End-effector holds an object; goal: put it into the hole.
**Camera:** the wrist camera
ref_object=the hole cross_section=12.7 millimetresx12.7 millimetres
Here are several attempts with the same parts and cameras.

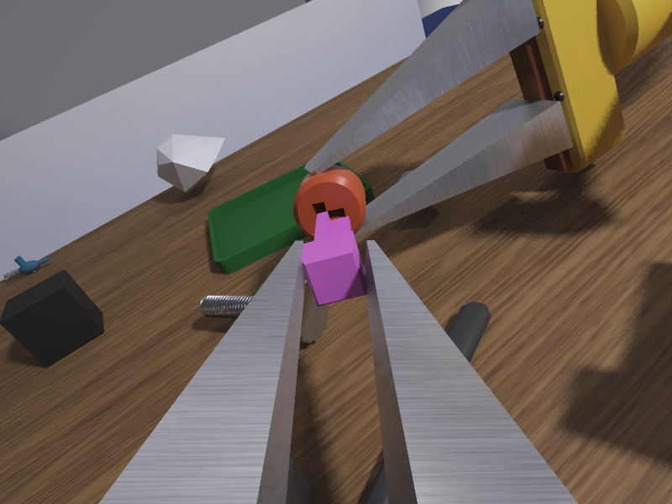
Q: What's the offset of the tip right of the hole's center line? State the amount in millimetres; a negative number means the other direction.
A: 3
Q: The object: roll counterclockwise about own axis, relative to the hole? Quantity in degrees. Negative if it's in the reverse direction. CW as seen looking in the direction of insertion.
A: 4
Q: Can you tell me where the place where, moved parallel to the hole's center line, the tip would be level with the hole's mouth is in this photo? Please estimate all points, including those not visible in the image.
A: (336, 214)

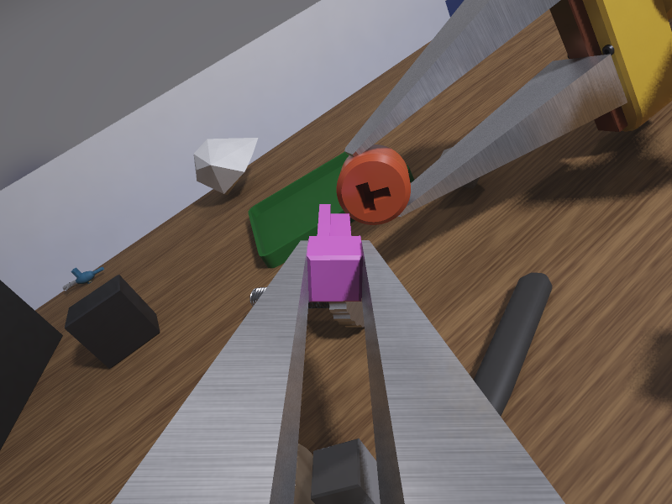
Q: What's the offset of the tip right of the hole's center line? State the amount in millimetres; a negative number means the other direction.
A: -14
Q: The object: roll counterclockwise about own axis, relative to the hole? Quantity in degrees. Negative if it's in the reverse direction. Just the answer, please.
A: -18
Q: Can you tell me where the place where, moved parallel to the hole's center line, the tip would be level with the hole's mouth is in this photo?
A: (337, 207)

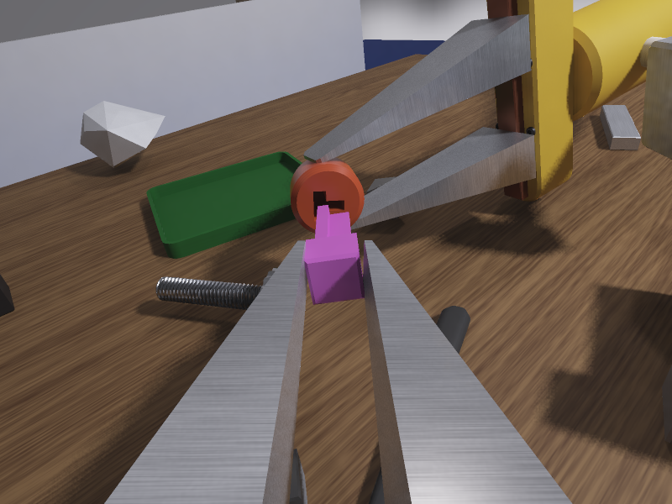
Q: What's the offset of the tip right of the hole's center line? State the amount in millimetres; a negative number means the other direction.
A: 1
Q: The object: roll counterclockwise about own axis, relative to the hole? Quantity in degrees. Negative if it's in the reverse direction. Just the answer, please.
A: 8
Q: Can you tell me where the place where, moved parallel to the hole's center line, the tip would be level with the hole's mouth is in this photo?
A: (332, 210)

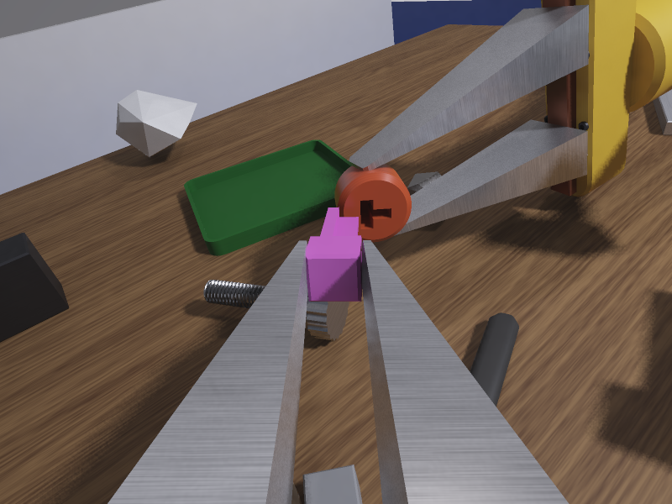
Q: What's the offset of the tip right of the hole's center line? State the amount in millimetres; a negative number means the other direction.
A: -13
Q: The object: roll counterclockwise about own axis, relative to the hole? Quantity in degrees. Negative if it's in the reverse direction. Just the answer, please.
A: 1
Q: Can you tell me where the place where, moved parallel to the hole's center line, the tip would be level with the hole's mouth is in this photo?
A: (342, 215)

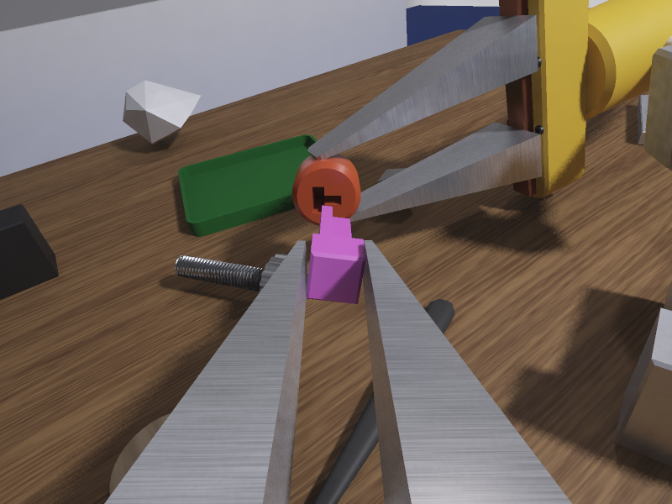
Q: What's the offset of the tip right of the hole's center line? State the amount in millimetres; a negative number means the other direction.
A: 3
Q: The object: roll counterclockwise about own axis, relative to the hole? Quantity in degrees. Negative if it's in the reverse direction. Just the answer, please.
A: -8
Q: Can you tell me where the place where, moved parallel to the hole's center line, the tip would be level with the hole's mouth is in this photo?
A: (334, 200)
